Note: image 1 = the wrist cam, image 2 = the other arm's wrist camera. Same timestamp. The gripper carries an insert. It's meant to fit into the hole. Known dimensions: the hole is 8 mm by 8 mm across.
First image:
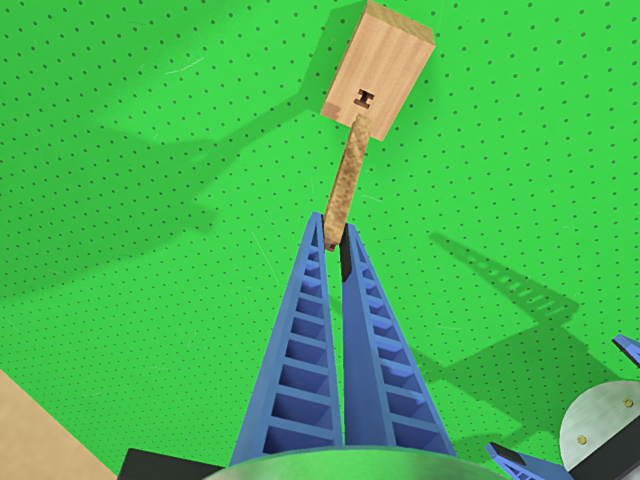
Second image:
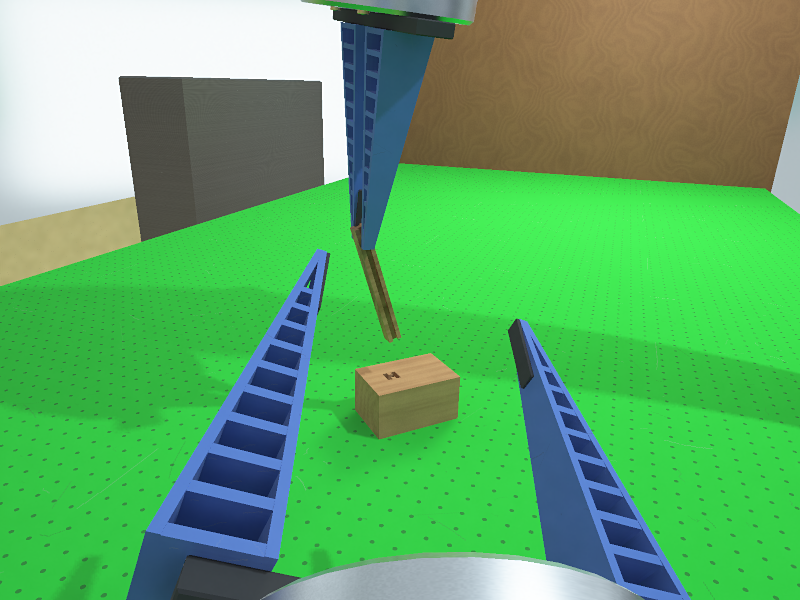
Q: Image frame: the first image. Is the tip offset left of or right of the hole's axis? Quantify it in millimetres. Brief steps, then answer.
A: Tip at (362, 121), hole at (363, 99)
Gap along the axis ≈ 25.1 mm
Pushed straight in, it lands at (365, 100)
Its miss has a component of 2.0 px right
Scale that way ≈ 2.03 px/mm
Offset = 2.0 / 2.03 = 1.0 mm
=> 1.0 mm right
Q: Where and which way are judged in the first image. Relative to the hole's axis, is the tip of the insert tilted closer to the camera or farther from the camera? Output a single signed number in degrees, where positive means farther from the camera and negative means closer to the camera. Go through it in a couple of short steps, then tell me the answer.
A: Tip at (362, 121)
50 mm back along its center line: (338, 203)
If it were straight, that would be at (355, 178)
The difference has a component of 30.2 px farther from the camera
At about 2.2 px/mm, that's 30.2 / 2.2 = 13.7 mm
Its back end leans asin(13.7 / 50) = 16° that way, so its tip points closer to the camera
=> -16
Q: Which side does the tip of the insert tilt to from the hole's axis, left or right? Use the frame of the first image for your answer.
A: right
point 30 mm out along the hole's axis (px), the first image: (360, 125)
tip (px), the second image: (392, 337)
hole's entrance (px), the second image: (391, 375)
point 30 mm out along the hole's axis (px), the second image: (392, 329)
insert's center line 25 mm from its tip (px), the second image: (381, 300)
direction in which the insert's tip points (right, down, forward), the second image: [0.25, 0.86, 0.45]
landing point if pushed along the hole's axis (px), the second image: (392, 376)
